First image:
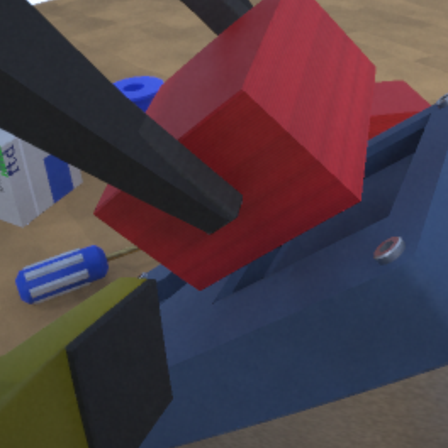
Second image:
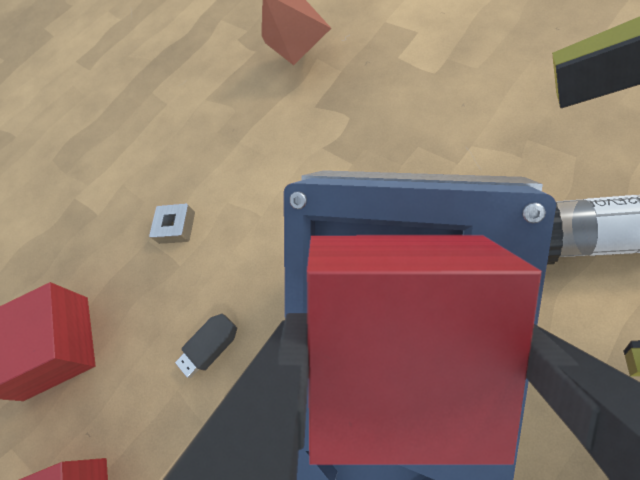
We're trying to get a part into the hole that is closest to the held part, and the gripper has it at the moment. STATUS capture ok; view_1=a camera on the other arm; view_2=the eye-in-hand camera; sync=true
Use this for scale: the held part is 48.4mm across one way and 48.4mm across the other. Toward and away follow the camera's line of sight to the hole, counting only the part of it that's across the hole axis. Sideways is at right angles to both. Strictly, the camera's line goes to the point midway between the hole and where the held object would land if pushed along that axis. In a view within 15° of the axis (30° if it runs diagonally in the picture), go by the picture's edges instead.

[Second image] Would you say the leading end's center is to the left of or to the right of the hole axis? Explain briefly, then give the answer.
Leading end at [393, 314], hole at [379, 298]
Gap along the axis ≈ 12.0 mm
Pushed straight in, it lands at [396, 299]
Its miss has a component of 17.1 px right
Scale that way ≈ 3.11 px/mm
Offset = 17.1 / 3.11 = 5.5 mm
Answer: right
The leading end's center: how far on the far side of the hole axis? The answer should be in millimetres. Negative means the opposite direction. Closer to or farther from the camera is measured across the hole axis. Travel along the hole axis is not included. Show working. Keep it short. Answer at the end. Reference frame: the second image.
The second image: leading end at [393, 314], hole at [379, 298]
The first image: leading end at [289, 175], hole at [325, 202]
Let g be the gap along the axis, d the offset away from the second image's camera, and s the offset to the right in the second image
s ≈ 5.5 mm
In the second image it looks 2.7 mm out along the axis: 0.39 g + 0.92 d - 0.05 s = 2.7
In the first image it looks 10.2 mm out along the axis: 0.97 g + 0.19 d - 0.18 s = 10.2
Solving: g = 11.9 mm, d = -1.8 mm
Answer: -1.8
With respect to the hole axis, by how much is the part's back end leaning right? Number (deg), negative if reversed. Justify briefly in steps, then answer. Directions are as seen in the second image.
Leading end at [393, 314]
30 mm back along its center line: [416, 371]
If it were straight, that would be at [379, 366]
The difference has a component of 36.9 px right
At about 4.59 px/mm, that's 36.9 / 4.59 = 8.0 mm
Its back end leans asin(8.0 / 30) = 15° that way, so its leading end points left
Answer: +15
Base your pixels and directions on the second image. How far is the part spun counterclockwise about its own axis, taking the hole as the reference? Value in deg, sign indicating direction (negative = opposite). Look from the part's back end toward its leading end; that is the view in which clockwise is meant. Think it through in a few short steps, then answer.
Across its leading end, its midline runs from [311, 314] to [474, 314]
Matched to the hole, that would run from [311, 313] to [474, 315]
So it's rolled about 1° counterclockwise
Answer: +1
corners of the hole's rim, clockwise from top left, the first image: [288, 194], [424, 118], [382, 215], [220, 296]
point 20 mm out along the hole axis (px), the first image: [276, 139]
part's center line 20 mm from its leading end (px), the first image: [229, 120]
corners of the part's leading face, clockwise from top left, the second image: [311, 235], [482, 235], [466, 385], [312, 385]
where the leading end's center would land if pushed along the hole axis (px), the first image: [320, 213]
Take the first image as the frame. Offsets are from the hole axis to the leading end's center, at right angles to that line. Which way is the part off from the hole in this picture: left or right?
left
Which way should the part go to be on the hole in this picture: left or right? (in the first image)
right
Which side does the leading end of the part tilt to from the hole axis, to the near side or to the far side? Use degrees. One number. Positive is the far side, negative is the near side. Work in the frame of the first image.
+13
